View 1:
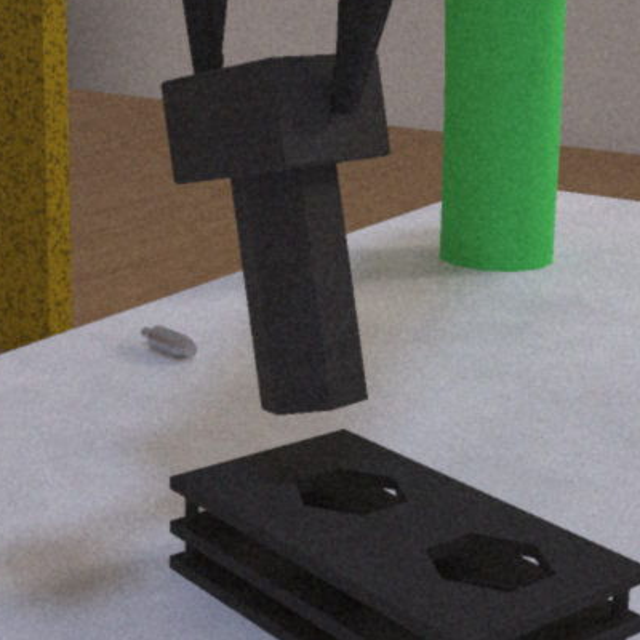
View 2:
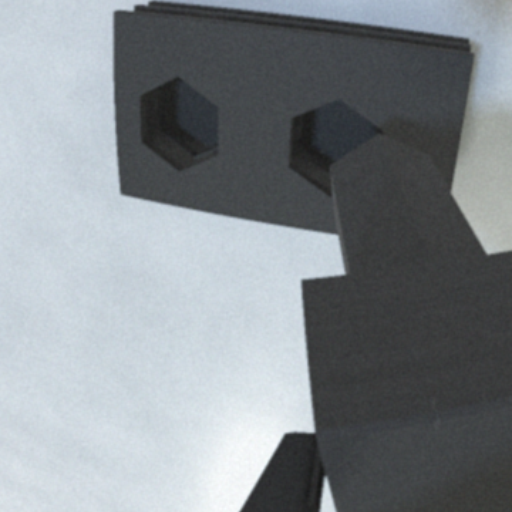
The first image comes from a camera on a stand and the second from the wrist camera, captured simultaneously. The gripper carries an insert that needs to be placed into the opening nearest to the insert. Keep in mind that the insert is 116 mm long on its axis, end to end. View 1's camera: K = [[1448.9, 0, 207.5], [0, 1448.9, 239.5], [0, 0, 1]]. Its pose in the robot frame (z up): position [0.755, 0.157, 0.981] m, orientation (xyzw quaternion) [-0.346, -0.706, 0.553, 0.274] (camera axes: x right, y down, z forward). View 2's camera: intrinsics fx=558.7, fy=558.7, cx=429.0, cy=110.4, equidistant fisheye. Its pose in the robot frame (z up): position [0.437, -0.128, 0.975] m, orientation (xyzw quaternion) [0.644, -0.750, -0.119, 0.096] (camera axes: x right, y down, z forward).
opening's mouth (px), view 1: (350, 491)
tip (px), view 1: (314, 404)
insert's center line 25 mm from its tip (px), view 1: (304, 331)
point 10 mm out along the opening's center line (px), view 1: (351, 463)
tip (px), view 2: (381, 186)
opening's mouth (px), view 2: (334, 149)
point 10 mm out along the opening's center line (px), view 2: (329, 160)
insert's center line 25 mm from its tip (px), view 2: (395, 225)
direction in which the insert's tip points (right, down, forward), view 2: [-0.23, -0.33, 0.91]
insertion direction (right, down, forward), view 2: [0.01, -0.30, 0.95]
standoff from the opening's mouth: 25 mm
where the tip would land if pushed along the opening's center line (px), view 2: (387, 157)
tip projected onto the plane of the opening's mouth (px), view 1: (312, 472)
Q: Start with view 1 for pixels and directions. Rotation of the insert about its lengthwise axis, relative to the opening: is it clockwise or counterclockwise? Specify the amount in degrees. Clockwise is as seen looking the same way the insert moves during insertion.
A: 9 degrees counterclockwise
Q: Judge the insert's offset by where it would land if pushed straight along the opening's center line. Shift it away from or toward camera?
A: Toward
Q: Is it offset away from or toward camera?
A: Away
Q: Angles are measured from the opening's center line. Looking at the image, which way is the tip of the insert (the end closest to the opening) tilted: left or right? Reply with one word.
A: right
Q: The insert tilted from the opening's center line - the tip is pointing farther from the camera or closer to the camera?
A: closer
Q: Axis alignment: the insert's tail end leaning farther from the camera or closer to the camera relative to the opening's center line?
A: farther
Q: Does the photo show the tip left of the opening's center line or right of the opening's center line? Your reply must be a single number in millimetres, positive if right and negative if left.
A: -13
